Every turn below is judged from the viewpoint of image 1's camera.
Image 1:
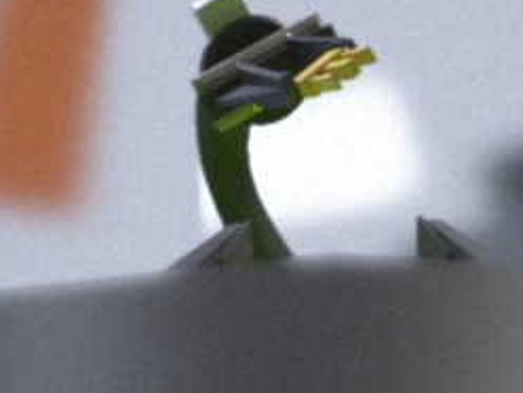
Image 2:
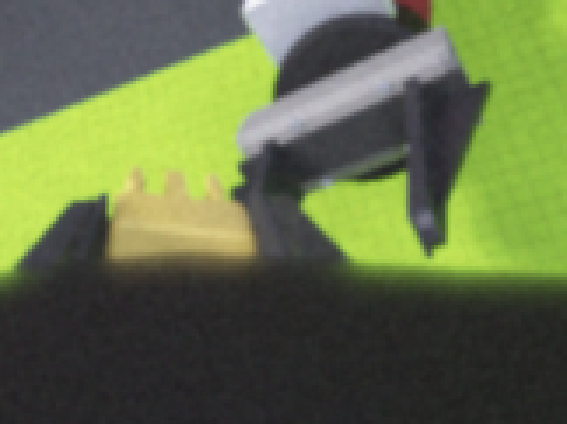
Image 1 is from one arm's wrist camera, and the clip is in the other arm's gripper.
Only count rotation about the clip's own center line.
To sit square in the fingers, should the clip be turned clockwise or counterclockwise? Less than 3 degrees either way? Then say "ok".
clockwise
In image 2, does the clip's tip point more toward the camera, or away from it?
away
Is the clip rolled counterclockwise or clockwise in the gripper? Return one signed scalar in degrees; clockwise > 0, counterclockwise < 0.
-8
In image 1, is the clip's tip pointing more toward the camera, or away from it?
toward
